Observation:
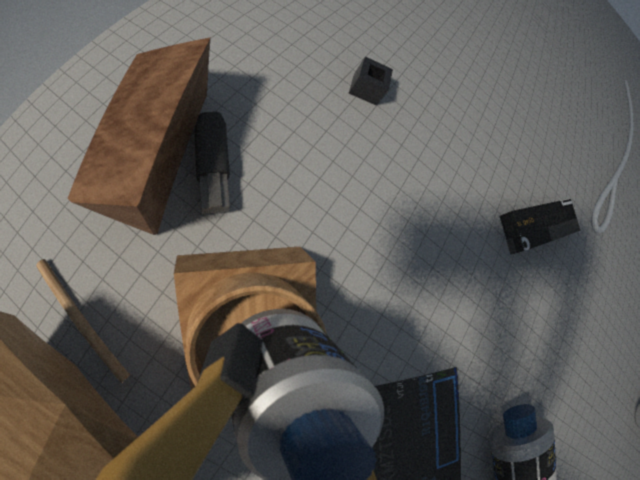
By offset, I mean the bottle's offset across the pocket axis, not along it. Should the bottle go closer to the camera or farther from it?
Closer
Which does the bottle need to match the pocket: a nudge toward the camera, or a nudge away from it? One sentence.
It needs a nudge toward the camera.
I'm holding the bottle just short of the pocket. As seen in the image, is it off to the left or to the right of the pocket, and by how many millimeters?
To the right, 4.9 mm
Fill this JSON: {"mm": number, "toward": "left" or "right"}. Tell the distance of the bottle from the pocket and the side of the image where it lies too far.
{"mm": 4.9, "toward": "right"}
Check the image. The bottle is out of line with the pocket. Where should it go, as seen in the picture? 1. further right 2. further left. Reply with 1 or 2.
2
